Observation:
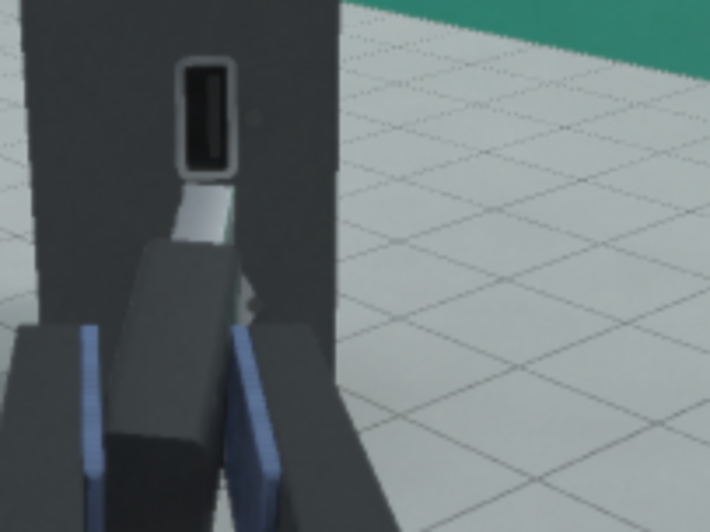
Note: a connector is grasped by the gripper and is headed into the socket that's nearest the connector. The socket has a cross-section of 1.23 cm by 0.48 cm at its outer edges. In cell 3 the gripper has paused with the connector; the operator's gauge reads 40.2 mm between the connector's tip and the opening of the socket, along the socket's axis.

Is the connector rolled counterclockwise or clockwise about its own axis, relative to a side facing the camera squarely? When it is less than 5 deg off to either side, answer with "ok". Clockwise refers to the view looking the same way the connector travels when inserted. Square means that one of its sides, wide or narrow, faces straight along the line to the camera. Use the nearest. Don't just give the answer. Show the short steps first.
Across its leading end, its midline runs from (183, 239) to (232, 243)
Square to the camera, that would run from (183, 236) to (232, 246)
So it's rolled about 9° counterclockwise
Answer: counterclockwise

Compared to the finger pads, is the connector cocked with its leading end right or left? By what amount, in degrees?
10 deg right

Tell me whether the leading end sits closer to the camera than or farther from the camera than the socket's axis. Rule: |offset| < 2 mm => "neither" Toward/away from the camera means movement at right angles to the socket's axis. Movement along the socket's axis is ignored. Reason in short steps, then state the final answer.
Leading end at (208, 241), socket at (206, 118)
Gap along the axis ≈ 40.2 mm
Pushed straight in, it lands at (201, 115)
Its miss has a component of 3.7 px closer to the camera
Scale that way ≈ 8.61 px/mm
Offset = 3.7 / 8.61 = 0.4 mm
Answer: neither

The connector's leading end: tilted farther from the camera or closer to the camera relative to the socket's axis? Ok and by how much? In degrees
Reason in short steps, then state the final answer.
If it were straight, the connector would be seen about 21° from end-on
It's seen about 32° from end-on
Its tail end leans 32 - 21 = 11° farther from the camera, so its leading end points closer to the camera
Answer: 11 deg closer

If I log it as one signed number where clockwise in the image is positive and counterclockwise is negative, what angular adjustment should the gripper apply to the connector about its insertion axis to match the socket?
-3°

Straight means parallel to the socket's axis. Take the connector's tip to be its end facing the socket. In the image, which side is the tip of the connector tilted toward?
Right

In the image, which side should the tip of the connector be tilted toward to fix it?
Left

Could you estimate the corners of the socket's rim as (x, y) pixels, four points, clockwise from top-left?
(183, 65), (227, 64), (228, 170), (186, 171)

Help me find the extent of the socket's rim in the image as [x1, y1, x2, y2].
[183, 64, 228, 171]

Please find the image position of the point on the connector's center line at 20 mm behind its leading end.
(180, 371)

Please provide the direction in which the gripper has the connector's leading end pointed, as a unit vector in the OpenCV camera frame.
[0.18, -0.57, 0.80]

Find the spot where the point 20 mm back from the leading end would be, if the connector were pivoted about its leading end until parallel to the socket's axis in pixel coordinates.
(212, 330)
